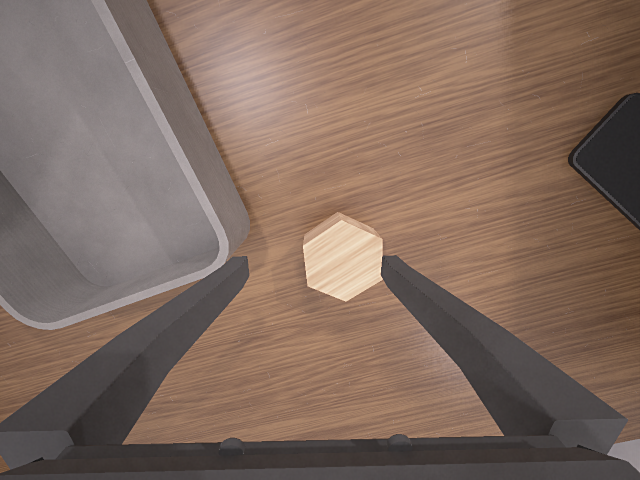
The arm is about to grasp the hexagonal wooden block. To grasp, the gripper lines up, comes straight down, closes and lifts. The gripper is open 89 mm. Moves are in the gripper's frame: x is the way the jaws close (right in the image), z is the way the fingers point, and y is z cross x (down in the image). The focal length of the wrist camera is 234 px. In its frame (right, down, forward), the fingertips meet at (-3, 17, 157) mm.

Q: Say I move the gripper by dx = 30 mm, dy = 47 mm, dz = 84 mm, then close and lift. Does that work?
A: Yes.

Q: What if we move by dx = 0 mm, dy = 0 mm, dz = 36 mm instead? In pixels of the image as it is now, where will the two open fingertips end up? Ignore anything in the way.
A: (260, 247) and (369, 246)

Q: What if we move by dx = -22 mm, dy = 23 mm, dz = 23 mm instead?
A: (231, 280) and (344, 279)

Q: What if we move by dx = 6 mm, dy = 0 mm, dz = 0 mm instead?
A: (257, 266) and (389, 265)

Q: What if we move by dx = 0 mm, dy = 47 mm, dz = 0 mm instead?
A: (254, 325) and (376, 323)

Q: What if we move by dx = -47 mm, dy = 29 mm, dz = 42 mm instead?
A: (210, 276) and (313, 275)

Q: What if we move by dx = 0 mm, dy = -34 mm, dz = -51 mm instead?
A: (207, 244) and (421, 243)

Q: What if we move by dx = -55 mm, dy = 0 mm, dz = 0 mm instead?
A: (165, 267) and (300, 266)

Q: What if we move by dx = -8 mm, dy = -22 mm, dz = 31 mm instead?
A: (246, 222) and (363, 222)
